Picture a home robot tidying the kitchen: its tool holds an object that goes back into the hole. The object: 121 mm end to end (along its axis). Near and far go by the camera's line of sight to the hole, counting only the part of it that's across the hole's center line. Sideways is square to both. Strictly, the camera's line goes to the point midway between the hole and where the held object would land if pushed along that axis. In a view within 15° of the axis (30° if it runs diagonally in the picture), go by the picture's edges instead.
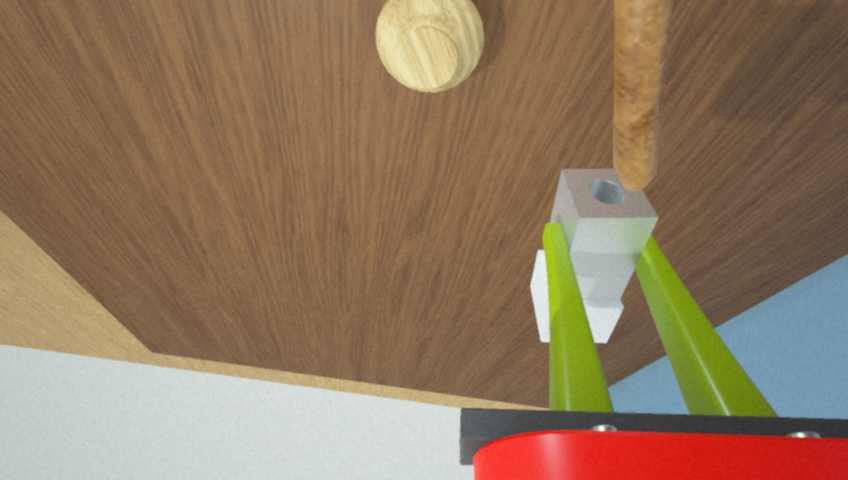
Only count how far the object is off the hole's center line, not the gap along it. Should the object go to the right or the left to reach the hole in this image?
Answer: The left

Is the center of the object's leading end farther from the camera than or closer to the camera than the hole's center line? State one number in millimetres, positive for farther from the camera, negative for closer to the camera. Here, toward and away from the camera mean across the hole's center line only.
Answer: -19

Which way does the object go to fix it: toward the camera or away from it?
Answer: Away from the camera, 19 mm.

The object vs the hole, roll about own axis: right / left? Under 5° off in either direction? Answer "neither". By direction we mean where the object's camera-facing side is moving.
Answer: neither

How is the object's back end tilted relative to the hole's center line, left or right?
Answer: left

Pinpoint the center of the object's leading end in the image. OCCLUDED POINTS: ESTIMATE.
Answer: (633, 182)

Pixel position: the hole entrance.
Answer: (606, 191)

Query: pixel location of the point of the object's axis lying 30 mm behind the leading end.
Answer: (640, 44)

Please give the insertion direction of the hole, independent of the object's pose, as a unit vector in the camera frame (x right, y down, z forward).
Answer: [0.05, 0.73, 0.68]

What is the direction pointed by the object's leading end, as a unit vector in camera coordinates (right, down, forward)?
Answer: [0.30, 0.72, 0.63]

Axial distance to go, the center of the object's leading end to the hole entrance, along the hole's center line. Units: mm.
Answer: 18 mm

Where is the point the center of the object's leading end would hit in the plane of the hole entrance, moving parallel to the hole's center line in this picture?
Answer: (611, 239)

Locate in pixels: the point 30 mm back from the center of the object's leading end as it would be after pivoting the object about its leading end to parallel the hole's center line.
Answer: (689, 38)
